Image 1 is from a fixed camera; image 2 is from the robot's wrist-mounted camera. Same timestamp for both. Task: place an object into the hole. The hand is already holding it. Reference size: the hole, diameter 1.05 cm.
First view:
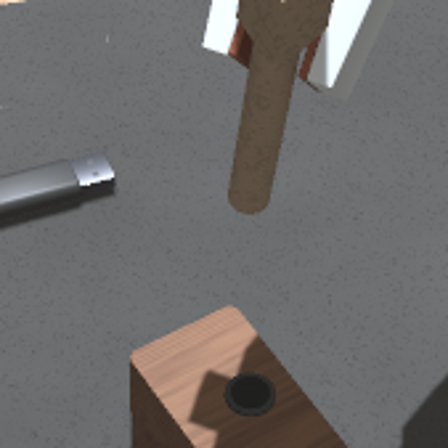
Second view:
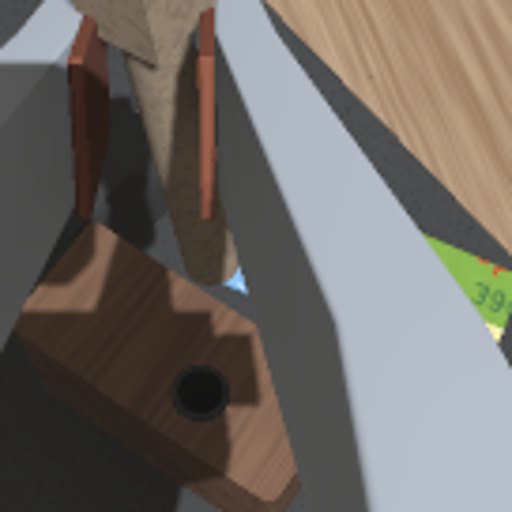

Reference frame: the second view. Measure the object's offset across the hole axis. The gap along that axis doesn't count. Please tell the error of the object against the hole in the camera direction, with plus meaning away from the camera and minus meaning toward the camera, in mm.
+2.0 mm
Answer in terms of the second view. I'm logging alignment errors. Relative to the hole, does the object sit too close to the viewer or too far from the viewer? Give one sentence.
It sits too far from the viewer.
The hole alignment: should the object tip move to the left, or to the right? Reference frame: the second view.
Left
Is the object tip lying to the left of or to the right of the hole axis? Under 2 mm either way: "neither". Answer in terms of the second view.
Right
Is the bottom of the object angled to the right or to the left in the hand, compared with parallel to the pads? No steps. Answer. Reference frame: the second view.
Right
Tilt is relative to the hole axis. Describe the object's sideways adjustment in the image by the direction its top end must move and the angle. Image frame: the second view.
Right, 6°
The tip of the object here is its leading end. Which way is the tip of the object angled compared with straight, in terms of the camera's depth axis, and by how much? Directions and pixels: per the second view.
Toward the camera, 9°
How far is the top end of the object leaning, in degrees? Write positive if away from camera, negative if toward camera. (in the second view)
+9°
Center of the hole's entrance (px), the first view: (250, 392)
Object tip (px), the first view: (248, 196)
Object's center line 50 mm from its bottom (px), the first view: (273, 67)
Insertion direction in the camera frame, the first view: [-0.03, 0.57, 0.82]
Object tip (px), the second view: (212, 261)
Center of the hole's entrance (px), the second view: (200, 391)
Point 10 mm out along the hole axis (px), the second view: (199, 380)
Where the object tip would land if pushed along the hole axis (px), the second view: (217, 382)
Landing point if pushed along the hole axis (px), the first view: (233, 393)
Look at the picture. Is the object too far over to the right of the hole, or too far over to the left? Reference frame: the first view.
left
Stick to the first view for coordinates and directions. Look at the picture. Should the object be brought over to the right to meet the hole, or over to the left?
right
